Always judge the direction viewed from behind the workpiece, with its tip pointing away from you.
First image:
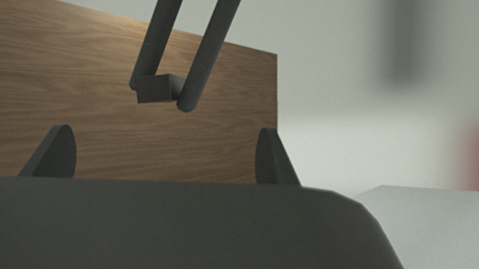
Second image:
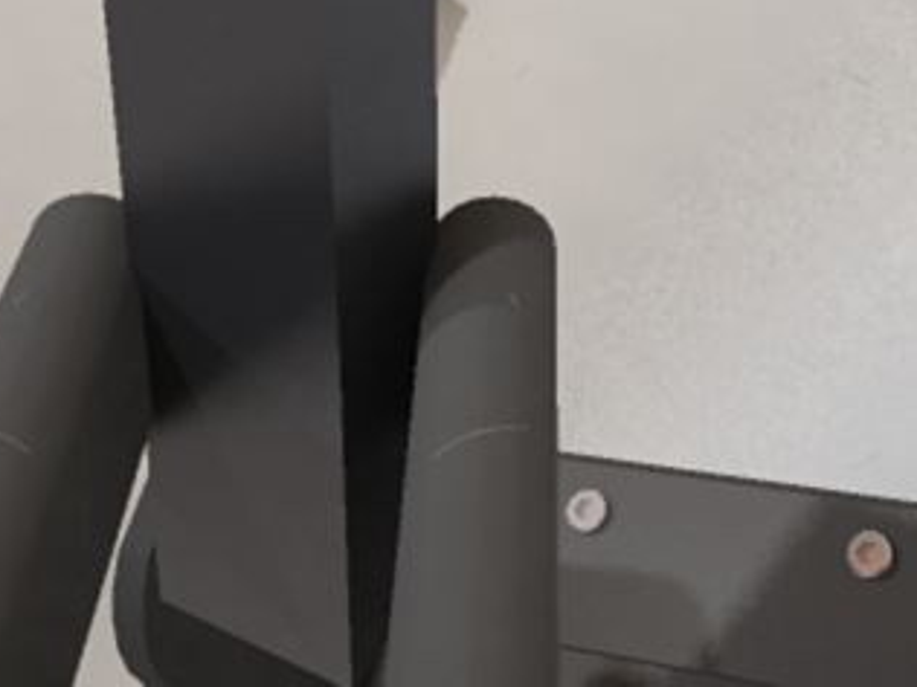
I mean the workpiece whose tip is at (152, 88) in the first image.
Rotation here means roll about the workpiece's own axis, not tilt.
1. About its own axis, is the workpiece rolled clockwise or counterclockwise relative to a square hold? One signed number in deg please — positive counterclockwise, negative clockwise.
-28

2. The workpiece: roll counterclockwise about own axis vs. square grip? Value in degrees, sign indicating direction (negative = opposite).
-28
